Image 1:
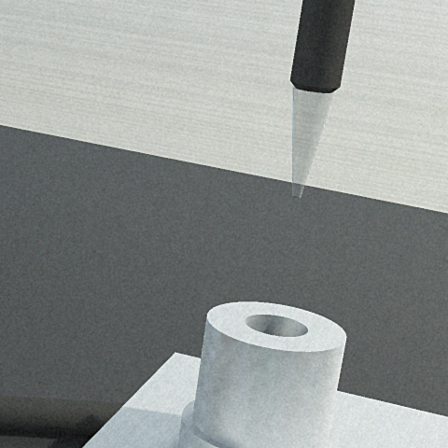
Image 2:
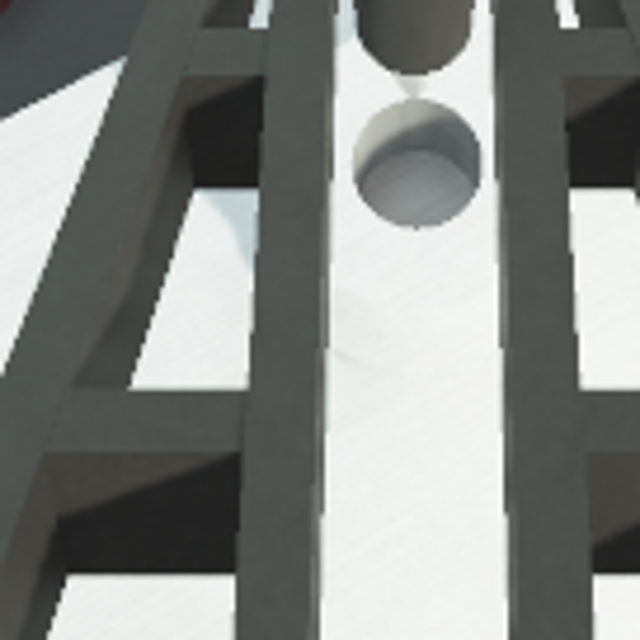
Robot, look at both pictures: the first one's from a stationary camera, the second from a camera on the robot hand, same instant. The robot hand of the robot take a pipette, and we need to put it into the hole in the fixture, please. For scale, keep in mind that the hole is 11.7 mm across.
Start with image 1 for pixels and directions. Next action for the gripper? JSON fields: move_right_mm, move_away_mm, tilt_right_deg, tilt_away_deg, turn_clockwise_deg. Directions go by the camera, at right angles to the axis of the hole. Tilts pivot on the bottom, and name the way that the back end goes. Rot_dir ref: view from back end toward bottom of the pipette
{"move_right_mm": 0.2, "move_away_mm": 0.2, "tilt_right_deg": 0, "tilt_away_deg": 0, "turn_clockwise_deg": 0}
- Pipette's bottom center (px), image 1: (296, 197)
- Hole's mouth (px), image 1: (276, 325)
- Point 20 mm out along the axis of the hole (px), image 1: (293, 220)
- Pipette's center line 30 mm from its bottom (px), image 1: (324, 25)
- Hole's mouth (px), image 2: (417, 163)
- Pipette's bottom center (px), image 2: (414, 90)
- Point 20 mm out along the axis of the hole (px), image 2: (417, 105)
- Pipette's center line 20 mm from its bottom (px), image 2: (414, 18)
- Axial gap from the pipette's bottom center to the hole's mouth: 24 mm
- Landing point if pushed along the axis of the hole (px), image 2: (414, 163)
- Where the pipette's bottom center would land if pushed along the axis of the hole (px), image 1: (275, 325)
